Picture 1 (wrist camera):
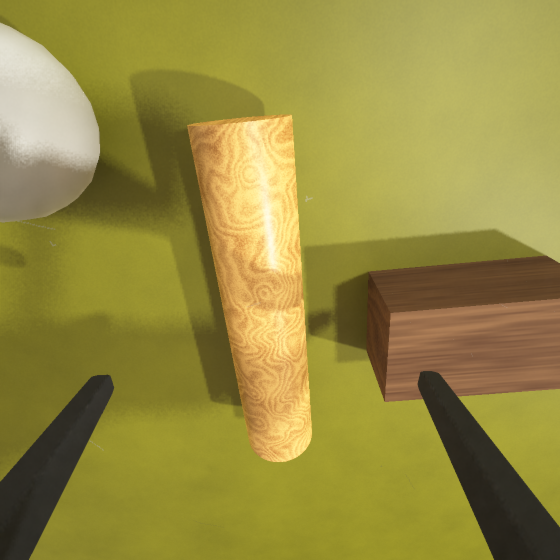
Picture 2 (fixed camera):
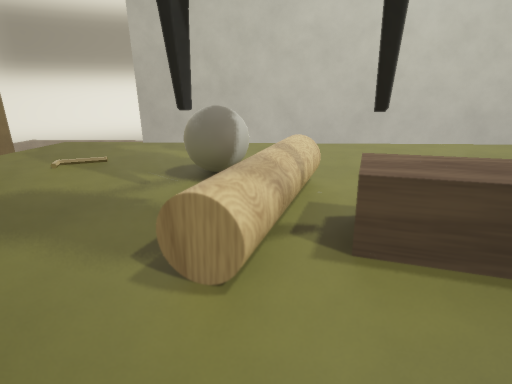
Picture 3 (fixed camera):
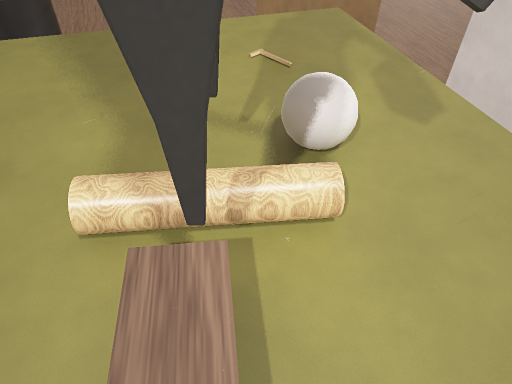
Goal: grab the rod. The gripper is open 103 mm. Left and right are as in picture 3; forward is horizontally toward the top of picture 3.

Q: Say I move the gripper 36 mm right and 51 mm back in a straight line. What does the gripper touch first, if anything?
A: Nothing
